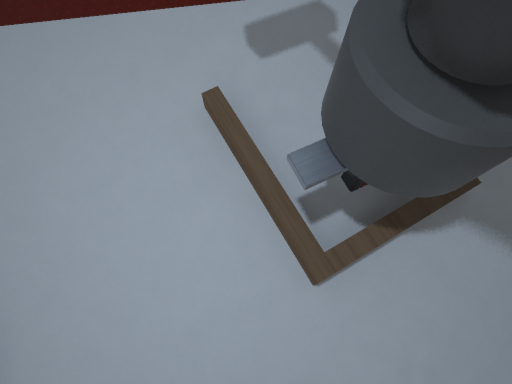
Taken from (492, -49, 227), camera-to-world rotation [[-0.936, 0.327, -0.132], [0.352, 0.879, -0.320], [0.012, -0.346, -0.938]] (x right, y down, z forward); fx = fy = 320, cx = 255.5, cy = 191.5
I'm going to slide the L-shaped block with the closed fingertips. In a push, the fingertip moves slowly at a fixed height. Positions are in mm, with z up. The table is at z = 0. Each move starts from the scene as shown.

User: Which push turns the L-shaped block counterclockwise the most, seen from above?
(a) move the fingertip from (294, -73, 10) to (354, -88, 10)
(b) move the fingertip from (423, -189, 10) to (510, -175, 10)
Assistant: (b)

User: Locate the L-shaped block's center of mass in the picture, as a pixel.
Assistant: (320, 195)
